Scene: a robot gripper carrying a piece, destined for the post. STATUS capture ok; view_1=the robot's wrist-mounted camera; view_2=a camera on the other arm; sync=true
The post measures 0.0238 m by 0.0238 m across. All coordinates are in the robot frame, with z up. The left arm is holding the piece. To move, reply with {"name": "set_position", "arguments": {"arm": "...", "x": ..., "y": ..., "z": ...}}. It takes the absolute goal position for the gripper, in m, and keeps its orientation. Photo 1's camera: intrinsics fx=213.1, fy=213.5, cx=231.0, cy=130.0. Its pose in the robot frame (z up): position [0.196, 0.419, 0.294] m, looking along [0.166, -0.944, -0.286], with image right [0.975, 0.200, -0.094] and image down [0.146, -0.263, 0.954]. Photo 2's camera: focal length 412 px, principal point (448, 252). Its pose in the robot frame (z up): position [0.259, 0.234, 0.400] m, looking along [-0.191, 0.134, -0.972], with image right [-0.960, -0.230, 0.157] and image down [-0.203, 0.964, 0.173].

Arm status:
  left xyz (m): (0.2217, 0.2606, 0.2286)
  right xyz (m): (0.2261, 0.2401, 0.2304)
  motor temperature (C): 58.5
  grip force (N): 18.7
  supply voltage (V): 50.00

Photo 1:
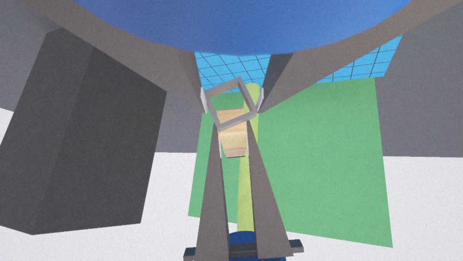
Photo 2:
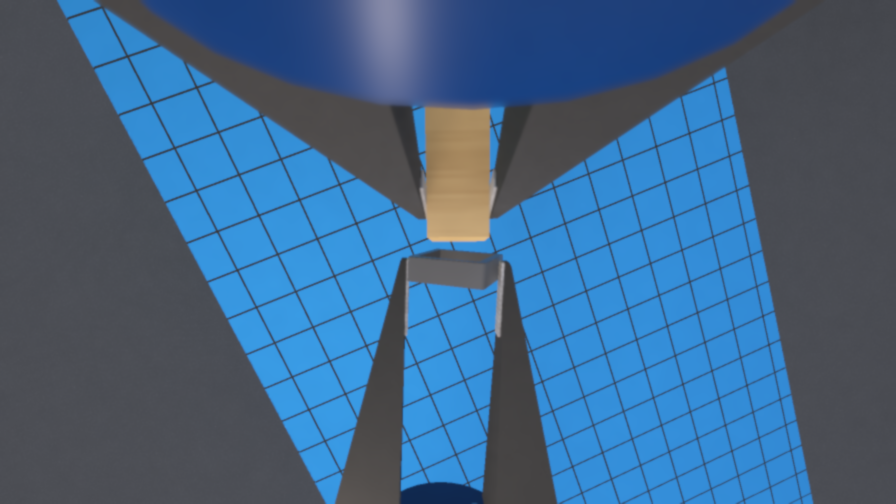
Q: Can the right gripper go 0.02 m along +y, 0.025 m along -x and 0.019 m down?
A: {"name": "set_position", "arguments": {"arm": "right", "x": 0.2011, "y": 0.2601, "z": 0.2114}}
